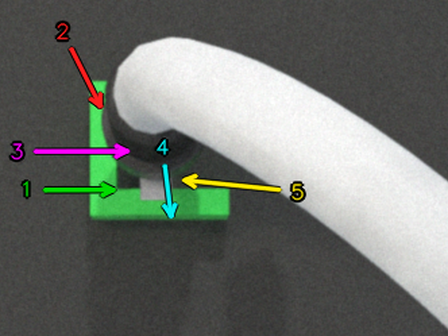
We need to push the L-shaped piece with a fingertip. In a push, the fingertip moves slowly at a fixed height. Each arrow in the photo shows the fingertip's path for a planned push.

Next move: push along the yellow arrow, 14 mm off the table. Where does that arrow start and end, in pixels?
From (279, 189) to (184, 180)

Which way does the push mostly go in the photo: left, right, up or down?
left

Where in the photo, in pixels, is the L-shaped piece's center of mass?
(135, 175)

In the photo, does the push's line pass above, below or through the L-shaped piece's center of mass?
Through it

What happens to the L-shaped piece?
It slides along with almost no turn.
